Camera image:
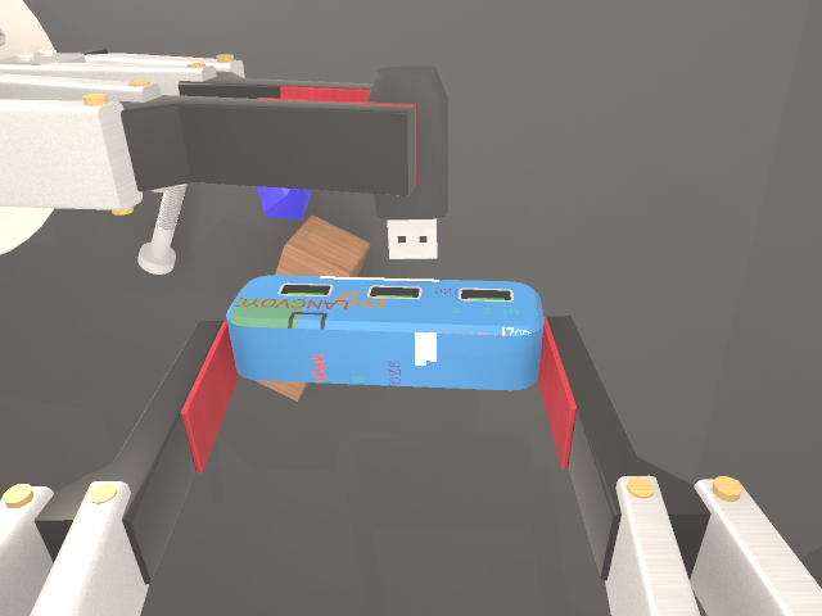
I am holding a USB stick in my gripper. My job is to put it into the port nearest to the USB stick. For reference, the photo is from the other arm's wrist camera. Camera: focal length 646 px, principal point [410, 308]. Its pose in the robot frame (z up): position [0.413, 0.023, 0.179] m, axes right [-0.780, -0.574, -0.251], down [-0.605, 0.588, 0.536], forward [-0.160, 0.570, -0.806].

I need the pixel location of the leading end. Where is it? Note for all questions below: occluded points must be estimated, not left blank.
[413, 255]
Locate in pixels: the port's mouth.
[394, 292]
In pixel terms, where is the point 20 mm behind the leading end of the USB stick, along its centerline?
[410, 181]
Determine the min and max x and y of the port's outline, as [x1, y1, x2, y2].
[369, 286, 419, 298]
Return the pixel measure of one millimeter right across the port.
3.8
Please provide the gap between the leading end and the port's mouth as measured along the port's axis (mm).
11
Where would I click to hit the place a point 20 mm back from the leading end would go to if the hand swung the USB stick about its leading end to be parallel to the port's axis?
[412, 179]
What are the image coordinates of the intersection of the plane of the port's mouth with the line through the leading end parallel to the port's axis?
[414, 292]
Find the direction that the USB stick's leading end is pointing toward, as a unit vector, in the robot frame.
[-0.62, 0.79, -0.01]
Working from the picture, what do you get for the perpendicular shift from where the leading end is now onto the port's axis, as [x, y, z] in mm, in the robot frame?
[4.0, 3.0, 0.8]
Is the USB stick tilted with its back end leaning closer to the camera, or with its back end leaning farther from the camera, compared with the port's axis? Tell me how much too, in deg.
2.9 deg closer
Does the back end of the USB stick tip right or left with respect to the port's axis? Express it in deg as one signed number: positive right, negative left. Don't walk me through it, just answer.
-1.0
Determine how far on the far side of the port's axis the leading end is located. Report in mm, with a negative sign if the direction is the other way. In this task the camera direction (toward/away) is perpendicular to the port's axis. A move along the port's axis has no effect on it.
-1
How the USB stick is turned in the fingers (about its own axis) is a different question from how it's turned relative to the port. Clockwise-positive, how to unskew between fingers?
+12.5°
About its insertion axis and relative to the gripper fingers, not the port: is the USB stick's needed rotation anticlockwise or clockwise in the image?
clockwise
